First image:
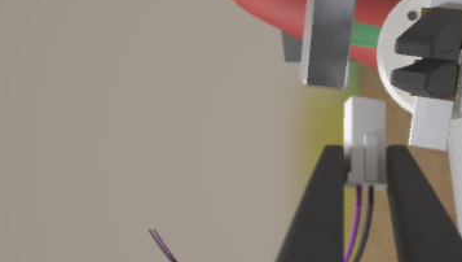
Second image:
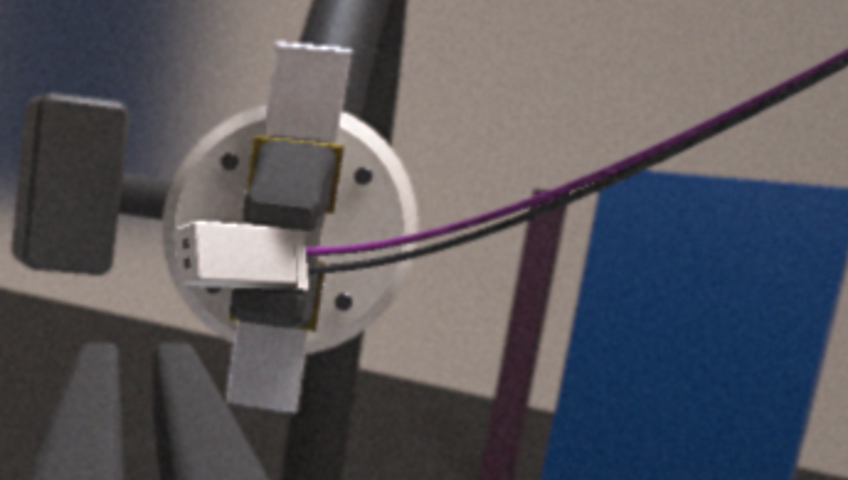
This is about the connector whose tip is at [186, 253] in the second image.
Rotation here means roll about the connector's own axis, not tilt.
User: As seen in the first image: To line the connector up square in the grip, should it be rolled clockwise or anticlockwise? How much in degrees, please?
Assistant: Anticlockwise, 18°

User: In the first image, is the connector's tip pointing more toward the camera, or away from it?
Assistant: Away
